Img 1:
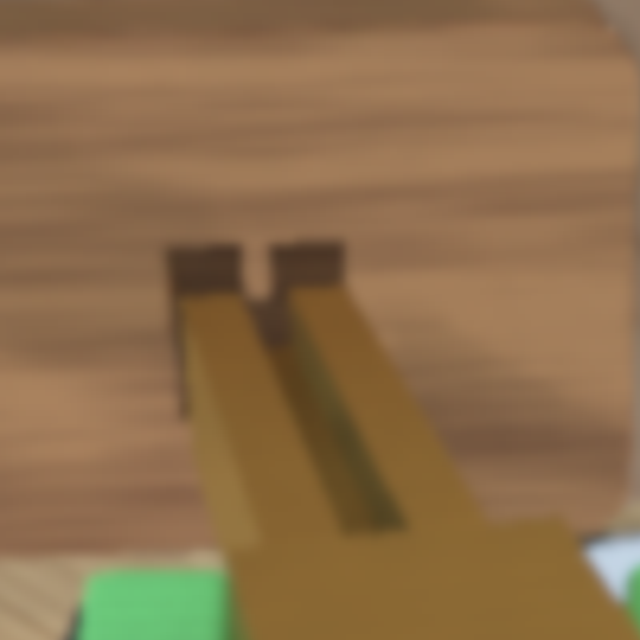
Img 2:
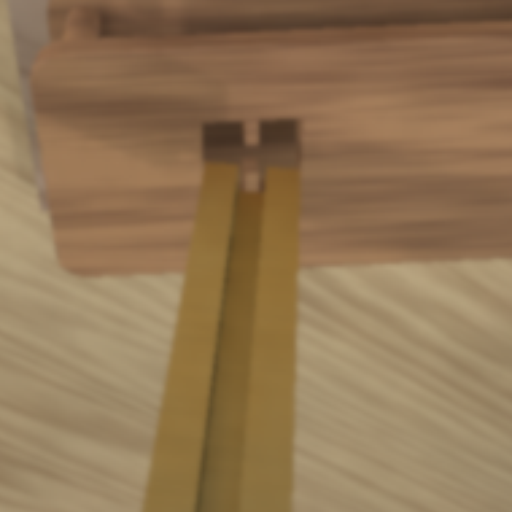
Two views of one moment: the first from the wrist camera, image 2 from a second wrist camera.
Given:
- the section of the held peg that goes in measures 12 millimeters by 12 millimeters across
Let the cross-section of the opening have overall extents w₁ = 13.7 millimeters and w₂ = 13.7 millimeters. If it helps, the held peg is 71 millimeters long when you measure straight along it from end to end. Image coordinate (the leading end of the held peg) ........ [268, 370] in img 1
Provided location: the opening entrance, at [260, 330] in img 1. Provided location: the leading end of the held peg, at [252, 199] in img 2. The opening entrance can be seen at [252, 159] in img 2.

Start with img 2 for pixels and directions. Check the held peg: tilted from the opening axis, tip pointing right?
yes
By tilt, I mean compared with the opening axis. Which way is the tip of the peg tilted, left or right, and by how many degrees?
Right, 9 degrees
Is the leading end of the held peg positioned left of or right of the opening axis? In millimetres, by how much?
0.8 mm left
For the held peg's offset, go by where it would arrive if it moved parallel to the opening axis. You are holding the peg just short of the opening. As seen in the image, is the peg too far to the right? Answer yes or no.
No
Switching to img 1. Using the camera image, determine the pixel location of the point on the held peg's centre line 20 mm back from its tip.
[309, 469]
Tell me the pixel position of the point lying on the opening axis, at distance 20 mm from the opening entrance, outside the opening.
[250, 422]
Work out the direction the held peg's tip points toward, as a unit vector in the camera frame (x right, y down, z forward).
[-0.21, -0.46, 0.86]
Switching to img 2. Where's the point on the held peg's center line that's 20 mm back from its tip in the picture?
[239, 329]
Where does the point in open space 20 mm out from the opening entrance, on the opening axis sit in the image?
[268, 273]
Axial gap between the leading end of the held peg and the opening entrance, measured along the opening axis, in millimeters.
8.2 mm
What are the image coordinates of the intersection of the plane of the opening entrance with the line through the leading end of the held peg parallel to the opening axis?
[246, 157]
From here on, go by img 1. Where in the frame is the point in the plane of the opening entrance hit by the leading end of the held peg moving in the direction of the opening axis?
[271, 335]
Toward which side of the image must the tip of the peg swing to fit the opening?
Right
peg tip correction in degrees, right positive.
9
